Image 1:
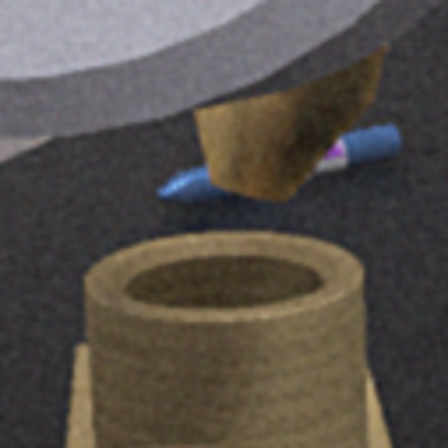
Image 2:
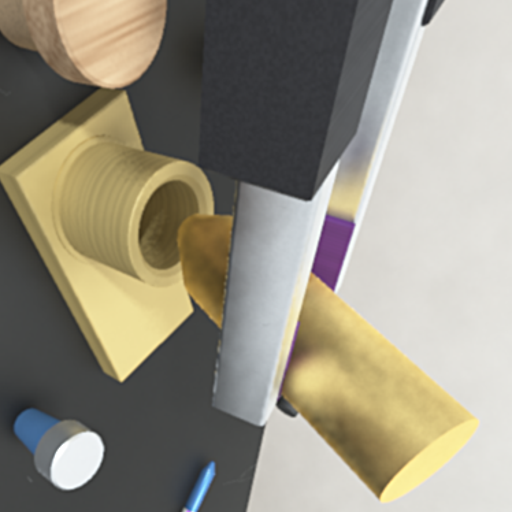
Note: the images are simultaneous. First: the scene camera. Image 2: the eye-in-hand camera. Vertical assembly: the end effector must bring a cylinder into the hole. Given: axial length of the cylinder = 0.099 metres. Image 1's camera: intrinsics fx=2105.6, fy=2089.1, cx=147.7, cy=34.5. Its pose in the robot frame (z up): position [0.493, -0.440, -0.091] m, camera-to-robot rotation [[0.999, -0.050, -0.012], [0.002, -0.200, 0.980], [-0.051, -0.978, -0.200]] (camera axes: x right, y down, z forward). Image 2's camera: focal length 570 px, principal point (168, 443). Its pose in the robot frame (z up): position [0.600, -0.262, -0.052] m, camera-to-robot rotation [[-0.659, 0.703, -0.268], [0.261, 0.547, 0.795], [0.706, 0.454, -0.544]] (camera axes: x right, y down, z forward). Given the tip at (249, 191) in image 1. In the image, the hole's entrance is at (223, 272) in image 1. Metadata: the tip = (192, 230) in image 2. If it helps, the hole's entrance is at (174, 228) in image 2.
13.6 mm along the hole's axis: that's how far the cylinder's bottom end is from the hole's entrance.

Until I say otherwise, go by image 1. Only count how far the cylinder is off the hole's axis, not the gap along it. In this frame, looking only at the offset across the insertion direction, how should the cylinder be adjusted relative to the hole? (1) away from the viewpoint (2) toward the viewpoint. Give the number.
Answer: 1
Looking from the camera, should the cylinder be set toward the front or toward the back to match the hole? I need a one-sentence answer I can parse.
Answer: It should be set toward the back.
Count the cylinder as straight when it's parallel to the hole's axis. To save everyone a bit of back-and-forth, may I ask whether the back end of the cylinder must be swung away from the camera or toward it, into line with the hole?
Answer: Toward
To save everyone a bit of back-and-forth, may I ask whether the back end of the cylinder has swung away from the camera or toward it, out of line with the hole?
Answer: Away
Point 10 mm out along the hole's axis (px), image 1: (220, 205)
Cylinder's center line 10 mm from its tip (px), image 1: (266, 122)
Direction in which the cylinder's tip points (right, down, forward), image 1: [-0.23, 0.97, 0.05]
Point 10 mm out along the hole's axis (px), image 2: (196, 235)
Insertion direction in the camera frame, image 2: [-0.71, -0.45, 0.54]
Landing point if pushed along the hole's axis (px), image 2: (161, 220)
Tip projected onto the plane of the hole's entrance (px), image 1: (253, 283)
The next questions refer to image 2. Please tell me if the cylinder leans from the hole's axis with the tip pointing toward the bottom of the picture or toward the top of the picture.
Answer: Up
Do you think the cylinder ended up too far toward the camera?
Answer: Yes
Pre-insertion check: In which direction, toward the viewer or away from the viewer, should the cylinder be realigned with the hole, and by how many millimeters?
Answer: Away from the viewer, 7.1 mm
